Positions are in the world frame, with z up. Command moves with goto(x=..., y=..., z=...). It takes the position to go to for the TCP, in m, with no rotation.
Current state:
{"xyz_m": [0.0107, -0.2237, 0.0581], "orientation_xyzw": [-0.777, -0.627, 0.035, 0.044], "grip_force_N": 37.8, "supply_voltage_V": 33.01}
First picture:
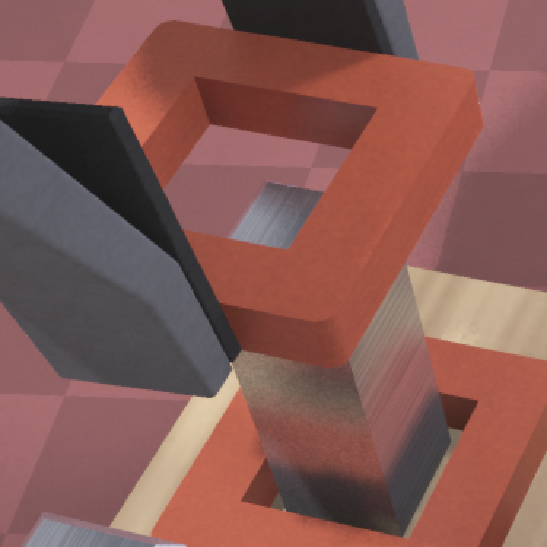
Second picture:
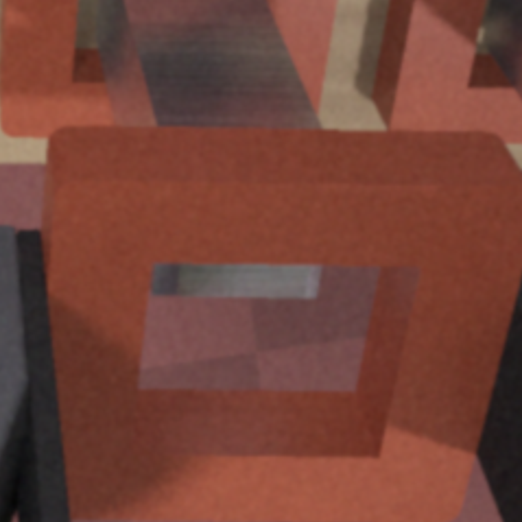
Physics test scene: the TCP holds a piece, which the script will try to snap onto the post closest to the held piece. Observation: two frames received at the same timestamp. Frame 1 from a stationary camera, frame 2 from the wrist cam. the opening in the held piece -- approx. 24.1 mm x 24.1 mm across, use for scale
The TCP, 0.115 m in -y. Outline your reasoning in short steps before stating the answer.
Now at [0.0107, -0.2237, 0.0581]
Move by [0.0000, -0.1150, 0.0000]
x: 0.0107 + 0.0000 = 0.0107
y: -0.2237 - 0.1150 = -0.3387
z: 0.0581 + 0.0000 = 0.0581
Answer: goto(x=0.0107, y=-0.3387, z=0.0581)
